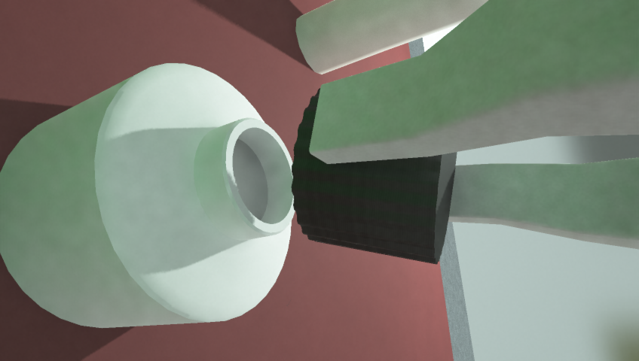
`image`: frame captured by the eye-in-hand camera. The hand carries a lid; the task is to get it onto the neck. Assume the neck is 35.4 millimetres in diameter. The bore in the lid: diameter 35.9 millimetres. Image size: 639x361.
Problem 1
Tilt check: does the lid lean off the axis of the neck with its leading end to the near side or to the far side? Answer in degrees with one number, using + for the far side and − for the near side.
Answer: -2
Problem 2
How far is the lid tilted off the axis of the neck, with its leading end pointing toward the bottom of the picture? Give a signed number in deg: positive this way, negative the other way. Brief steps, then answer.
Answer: Leading end at (327, 164)
30 mm back along its center line: (444, 176)
If it were straight, that would be at (441, 134)
The difference has a component of 41.2 px toward the bottom of the picture
At about 4.26 px/mm, that's 41.2 / 4.26 = 9.7 mm
Its back end leans asin(9.7 / 30) = 19° that way, so its leading end points toward the top of the picture
Answer: -19
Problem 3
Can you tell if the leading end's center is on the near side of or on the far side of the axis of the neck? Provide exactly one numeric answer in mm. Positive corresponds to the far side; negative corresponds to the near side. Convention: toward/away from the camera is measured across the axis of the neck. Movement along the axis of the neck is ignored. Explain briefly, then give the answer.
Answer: Leading end at (327, 164), neck at (266, 175)
Gap along the axis ≈ 20.7 mm
Pushed straight on, it lands at (265, 180)
Its miss has a component of 1.9 px to the near side
Scale that way ≈ 1.96 px/mm
Offset = 1.9 / 1.96 = 1.0 mm
Answer: -1.0
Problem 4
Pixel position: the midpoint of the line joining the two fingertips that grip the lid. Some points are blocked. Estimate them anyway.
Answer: (382, 165)
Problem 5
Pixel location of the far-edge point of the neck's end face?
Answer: (294, 168)
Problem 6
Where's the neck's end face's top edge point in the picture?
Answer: (251, 119)
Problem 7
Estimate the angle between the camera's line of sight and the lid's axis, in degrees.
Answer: 68°
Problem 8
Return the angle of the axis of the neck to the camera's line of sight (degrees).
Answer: 56°
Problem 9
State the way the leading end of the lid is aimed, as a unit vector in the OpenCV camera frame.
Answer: [-0.91, -0.11, 0.39]
